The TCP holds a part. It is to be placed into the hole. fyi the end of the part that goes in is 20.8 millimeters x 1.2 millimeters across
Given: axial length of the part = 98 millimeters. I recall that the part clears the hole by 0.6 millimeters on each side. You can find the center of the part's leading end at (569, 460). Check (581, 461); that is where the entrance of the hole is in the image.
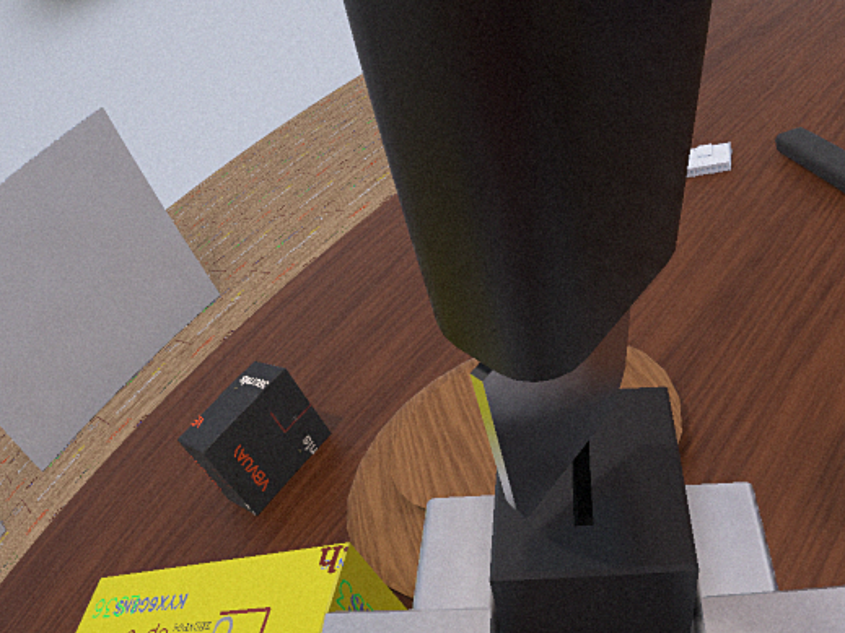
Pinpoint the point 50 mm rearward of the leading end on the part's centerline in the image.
(552, 141)

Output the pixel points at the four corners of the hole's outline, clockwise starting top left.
(570, 407), (587, 406), (593, 525), (573, 526)

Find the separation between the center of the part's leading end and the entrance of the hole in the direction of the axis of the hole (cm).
0.5 cm

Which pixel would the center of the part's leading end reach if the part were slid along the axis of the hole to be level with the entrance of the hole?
(572, 491)

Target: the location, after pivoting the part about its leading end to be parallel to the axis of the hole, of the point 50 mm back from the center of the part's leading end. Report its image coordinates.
(540, 30)

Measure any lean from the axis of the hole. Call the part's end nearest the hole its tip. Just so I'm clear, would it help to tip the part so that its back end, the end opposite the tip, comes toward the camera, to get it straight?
No

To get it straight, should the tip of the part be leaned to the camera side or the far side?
Lean it 22° to the camera side.

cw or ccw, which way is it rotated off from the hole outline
cw

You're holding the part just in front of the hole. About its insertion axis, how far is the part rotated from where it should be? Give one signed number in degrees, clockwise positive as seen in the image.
+38°

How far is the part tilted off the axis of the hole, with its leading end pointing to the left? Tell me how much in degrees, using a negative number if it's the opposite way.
1

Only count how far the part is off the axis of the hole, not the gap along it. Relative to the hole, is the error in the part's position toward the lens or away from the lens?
Toward the lens
